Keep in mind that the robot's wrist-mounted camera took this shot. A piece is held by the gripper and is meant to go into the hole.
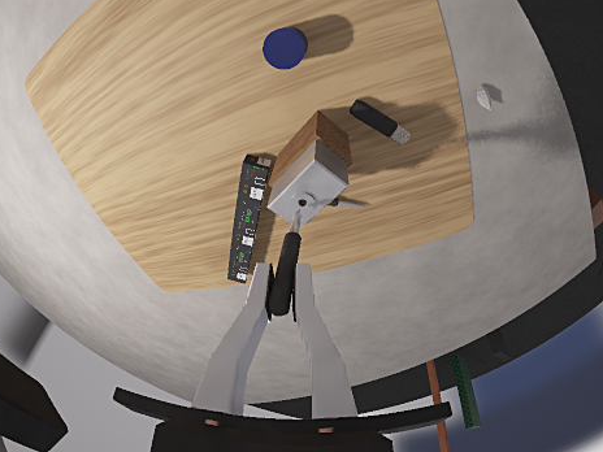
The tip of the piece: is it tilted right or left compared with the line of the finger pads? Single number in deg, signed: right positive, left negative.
5

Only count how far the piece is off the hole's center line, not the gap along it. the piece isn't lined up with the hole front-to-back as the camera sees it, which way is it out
back, away from the camera

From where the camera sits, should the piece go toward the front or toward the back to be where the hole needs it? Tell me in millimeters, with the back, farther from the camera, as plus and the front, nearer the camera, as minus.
-2.2 mm

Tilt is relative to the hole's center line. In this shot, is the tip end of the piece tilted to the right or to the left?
It's tilted to the right.

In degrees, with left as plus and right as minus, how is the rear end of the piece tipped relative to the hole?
+2°

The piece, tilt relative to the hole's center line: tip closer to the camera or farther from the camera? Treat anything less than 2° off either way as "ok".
Farther

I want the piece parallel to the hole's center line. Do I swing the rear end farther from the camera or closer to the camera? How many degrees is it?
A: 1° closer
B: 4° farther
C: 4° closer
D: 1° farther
B
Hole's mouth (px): [302, 203]
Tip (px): [299, 208]
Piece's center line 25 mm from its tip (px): [294, 232]
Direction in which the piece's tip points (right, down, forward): [0.07, -0.39, 0.92]
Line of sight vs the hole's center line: 37°
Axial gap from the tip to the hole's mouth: 3.3 mm
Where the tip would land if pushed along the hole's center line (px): [299, 205]
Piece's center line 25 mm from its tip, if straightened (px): [295, 235]
